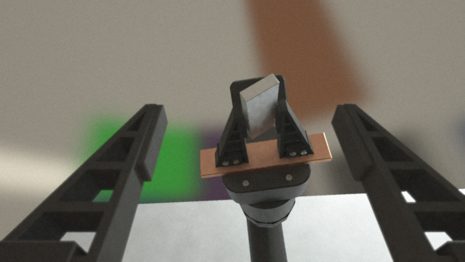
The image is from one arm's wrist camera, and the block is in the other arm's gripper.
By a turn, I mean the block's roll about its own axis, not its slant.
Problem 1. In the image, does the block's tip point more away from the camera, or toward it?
Toward
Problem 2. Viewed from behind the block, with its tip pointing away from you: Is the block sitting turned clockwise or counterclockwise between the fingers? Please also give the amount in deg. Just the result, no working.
24° clockwise
